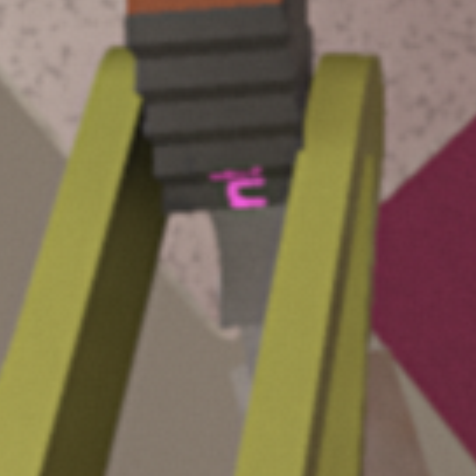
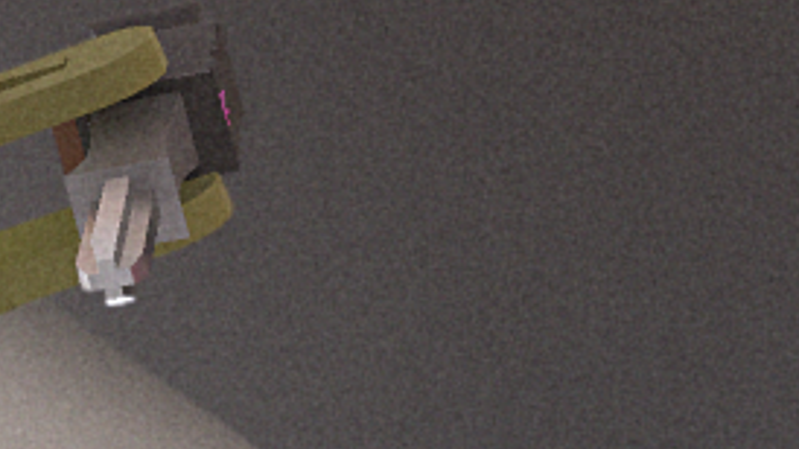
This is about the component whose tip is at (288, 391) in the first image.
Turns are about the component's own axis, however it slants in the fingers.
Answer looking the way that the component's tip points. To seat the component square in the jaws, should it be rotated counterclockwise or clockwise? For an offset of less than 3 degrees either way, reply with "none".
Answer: clockwise
